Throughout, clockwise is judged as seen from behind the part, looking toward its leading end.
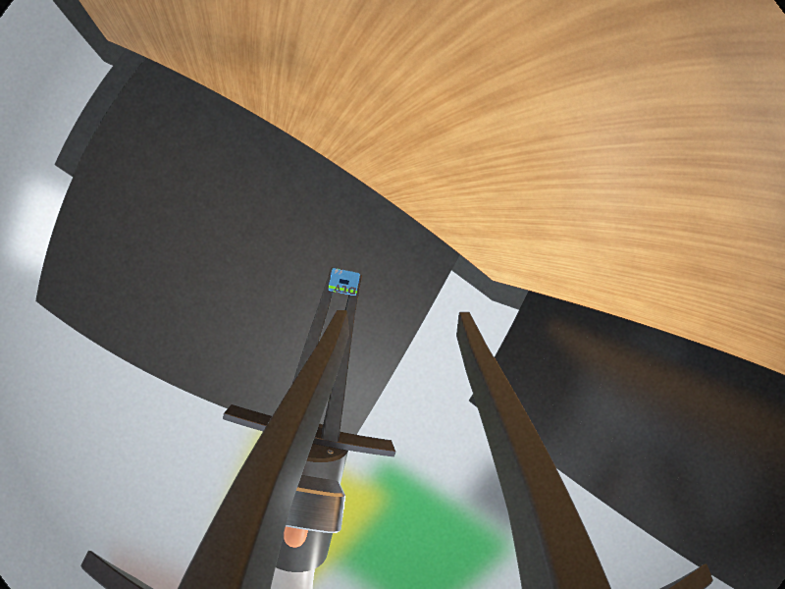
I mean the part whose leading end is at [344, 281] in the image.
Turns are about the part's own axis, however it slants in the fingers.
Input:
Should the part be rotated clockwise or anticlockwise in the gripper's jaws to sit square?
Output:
anticlockwise
